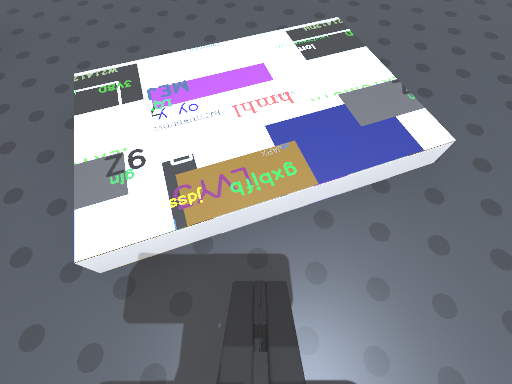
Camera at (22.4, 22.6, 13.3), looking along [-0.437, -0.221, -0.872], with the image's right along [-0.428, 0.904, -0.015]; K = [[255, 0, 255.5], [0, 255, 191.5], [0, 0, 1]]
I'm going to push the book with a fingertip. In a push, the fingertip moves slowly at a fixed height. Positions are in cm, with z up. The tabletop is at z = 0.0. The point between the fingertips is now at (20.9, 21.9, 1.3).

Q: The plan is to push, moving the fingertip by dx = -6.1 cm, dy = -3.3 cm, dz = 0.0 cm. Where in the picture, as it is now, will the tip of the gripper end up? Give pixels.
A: (251, 163)

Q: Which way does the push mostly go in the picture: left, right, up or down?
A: up

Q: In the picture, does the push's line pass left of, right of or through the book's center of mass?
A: Through it

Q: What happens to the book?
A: It slides along with almost no turn.
